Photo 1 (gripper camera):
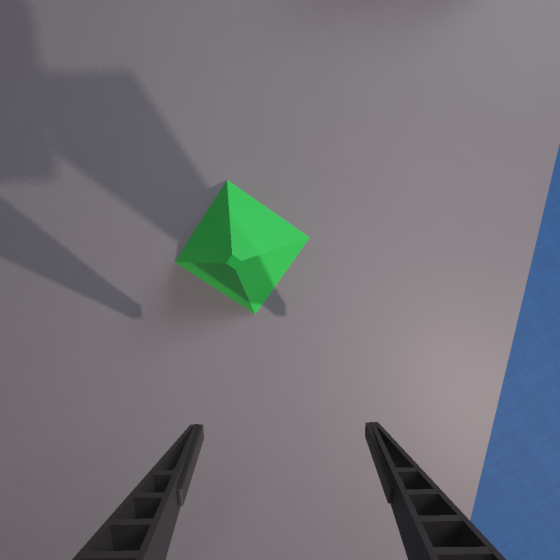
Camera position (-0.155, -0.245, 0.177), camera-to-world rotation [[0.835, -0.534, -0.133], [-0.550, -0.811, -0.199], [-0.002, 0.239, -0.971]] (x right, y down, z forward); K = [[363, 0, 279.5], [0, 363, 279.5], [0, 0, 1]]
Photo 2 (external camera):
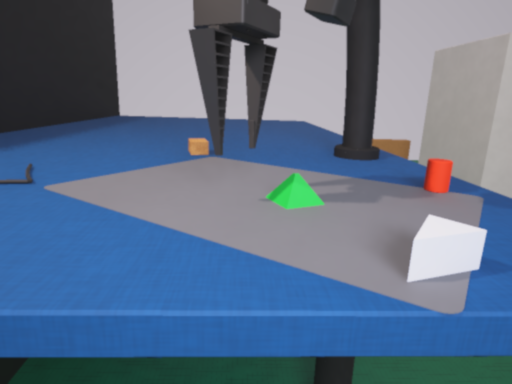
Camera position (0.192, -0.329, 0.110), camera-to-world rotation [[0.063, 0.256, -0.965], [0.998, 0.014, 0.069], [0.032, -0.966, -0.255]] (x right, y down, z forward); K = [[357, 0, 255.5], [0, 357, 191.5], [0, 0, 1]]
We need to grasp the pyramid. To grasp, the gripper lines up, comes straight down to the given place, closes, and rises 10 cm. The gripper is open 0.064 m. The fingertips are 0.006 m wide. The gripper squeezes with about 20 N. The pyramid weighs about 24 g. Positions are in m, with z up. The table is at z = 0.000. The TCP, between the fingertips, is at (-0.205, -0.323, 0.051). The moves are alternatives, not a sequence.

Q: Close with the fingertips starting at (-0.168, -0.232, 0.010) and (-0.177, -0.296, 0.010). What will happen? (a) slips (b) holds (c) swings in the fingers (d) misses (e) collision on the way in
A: a

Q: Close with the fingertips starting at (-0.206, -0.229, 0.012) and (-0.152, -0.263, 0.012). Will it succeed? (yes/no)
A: no

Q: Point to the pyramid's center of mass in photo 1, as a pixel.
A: (239, 252)

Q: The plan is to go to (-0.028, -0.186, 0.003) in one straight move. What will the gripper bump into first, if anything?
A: The triangular plastic block
